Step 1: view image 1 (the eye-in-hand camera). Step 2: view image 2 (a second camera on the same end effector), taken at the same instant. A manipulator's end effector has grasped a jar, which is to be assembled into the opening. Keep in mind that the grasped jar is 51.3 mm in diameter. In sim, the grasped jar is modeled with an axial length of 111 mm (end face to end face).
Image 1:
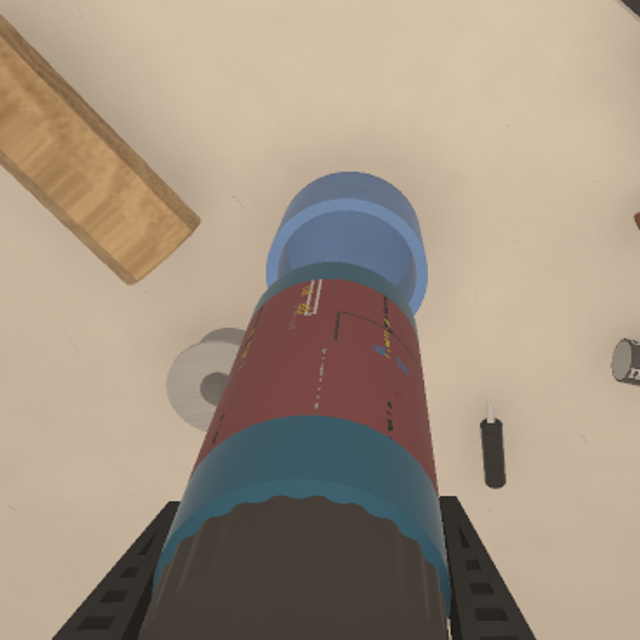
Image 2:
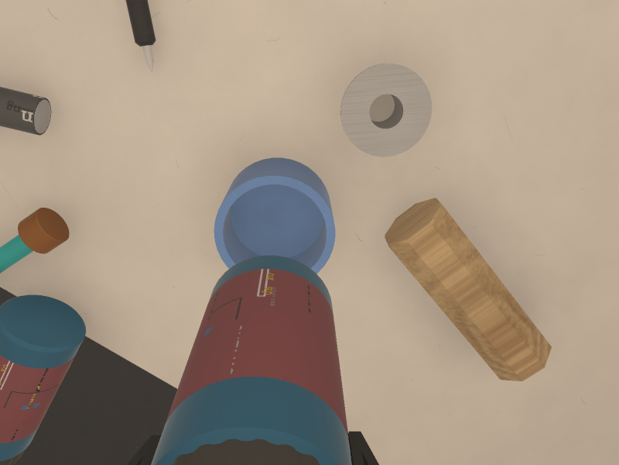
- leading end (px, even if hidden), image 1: (333, 336)
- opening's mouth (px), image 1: (347, 276)
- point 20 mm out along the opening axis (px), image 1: (345, 296)
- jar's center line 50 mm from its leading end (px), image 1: (322, 436)
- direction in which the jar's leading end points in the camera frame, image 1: [-0.02, -0.32, 0.95]
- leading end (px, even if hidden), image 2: (271, 309)
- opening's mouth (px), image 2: (274, 234)
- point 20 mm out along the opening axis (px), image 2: (273, 249)
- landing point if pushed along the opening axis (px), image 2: (277, 248)
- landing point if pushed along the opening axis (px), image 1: (343, 257)
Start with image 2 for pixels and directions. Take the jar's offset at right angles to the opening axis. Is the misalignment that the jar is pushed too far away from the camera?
Yes
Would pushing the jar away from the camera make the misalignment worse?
Yes
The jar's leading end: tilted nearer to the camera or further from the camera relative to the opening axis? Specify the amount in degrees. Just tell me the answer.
0°
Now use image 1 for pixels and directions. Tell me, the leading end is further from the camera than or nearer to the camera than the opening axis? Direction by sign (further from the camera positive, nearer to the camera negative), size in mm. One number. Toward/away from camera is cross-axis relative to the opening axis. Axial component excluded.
-8
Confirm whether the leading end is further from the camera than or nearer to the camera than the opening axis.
nearer
